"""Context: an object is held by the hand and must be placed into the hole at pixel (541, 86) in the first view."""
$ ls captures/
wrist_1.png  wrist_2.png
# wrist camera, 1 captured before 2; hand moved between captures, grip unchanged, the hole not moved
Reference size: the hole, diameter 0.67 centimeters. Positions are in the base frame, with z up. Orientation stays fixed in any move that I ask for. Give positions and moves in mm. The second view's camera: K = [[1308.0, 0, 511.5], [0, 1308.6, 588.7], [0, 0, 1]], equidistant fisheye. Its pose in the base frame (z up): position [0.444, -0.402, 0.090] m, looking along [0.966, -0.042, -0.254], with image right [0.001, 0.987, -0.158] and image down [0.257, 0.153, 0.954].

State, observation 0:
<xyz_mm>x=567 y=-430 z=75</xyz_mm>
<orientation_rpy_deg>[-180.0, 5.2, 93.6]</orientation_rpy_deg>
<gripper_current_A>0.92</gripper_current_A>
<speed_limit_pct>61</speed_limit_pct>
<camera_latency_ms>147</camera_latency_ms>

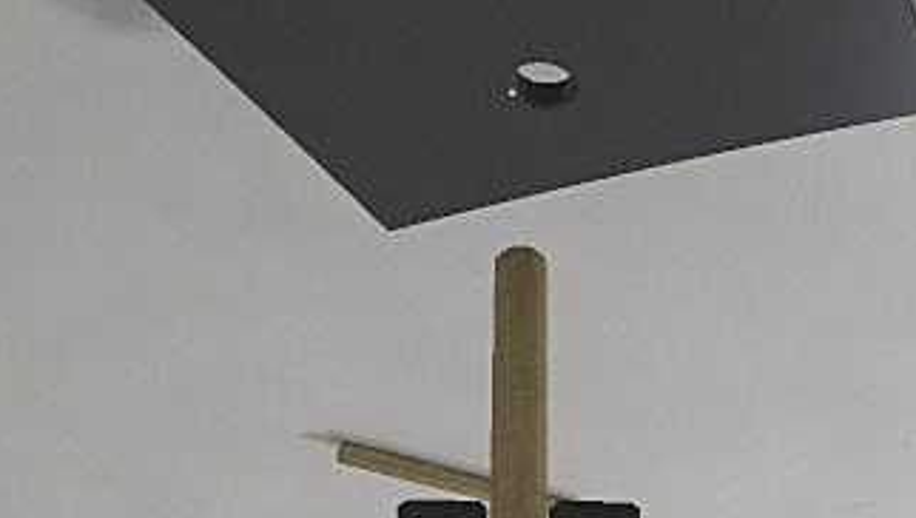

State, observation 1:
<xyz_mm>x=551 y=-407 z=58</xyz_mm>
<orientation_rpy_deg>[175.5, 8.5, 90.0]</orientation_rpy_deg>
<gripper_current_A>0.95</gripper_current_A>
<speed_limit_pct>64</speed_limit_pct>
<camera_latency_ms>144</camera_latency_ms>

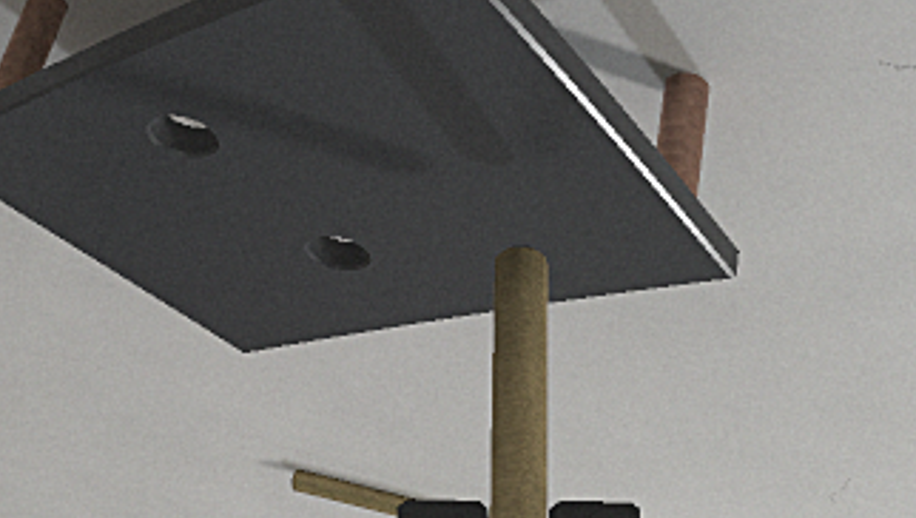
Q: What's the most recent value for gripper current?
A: 0.95 A
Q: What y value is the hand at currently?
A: -407
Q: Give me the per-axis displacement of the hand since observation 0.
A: x=-16 y=23 z=-17
